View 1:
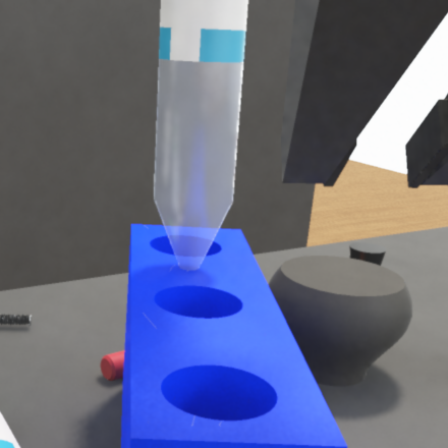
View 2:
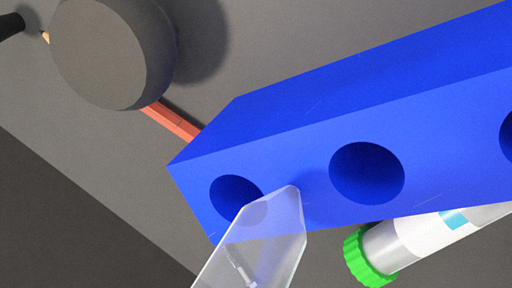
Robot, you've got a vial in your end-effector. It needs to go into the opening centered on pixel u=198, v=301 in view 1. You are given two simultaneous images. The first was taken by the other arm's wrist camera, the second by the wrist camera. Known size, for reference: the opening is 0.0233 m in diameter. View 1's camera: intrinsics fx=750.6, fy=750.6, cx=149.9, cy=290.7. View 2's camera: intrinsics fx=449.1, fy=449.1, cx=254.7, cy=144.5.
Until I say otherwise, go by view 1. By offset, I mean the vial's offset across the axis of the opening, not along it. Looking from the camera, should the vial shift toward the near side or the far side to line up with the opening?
Near side
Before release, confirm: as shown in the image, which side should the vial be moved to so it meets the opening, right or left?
Right
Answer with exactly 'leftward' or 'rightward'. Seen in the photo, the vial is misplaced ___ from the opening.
leftward
